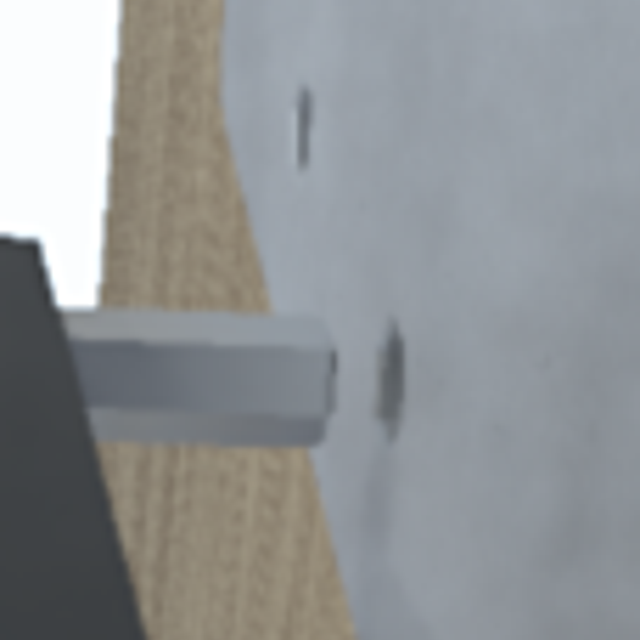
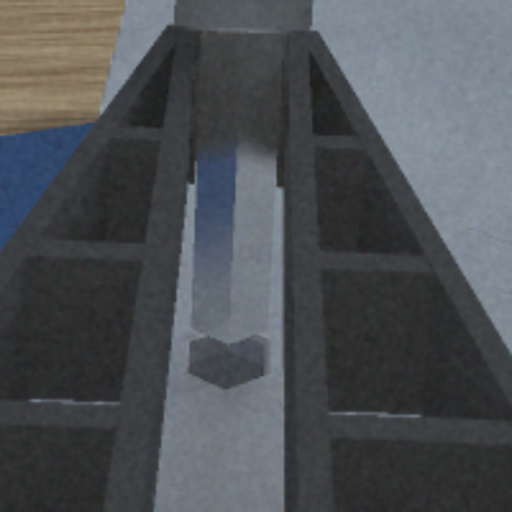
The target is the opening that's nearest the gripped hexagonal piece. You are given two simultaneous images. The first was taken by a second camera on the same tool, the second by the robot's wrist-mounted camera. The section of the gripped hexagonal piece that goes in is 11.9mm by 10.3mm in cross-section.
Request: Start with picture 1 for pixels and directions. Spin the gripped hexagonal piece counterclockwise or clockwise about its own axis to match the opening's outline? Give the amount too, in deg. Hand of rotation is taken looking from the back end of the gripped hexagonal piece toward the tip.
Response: 0°

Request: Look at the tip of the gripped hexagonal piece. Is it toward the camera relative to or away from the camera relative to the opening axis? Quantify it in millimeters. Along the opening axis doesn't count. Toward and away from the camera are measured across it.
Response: 0 mm

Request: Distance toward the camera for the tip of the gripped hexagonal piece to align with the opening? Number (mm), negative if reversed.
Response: 0
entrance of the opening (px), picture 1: [388, 385]
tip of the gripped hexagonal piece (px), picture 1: [325, 382]
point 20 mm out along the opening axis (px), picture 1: [167, 378]
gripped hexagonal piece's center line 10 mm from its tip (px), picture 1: [214, 379]
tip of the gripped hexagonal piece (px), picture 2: [229, 318]
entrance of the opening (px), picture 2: [227, 355]
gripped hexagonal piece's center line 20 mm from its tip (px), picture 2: [235, 188]
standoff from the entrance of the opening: 6 mm
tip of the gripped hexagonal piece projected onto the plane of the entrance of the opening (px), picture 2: [228, 354]
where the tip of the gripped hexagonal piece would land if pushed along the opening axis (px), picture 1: [388, 384]
